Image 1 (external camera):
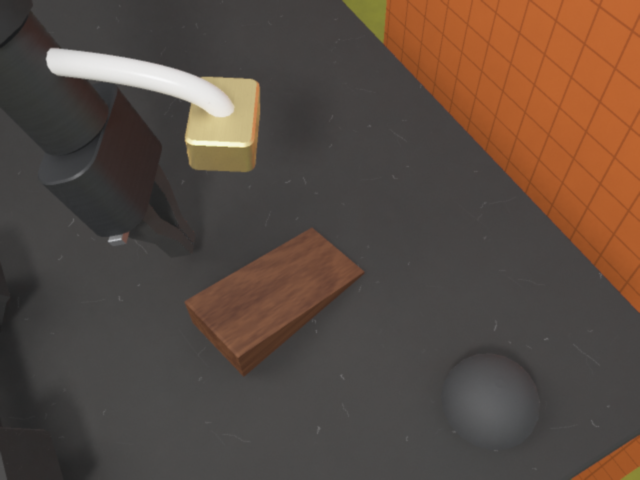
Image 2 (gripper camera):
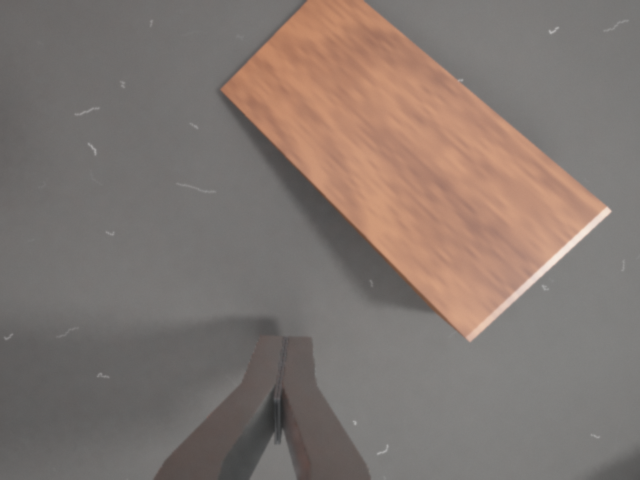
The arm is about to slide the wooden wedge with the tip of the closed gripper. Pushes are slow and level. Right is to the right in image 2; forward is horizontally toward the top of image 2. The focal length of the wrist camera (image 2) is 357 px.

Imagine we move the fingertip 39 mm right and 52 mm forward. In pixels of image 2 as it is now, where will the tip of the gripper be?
(397, 213)

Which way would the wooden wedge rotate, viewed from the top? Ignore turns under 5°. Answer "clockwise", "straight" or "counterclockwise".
straight

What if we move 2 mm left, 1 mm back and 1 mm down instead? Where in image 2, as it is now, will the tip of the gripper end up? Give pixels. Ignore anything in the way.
(282, 358)
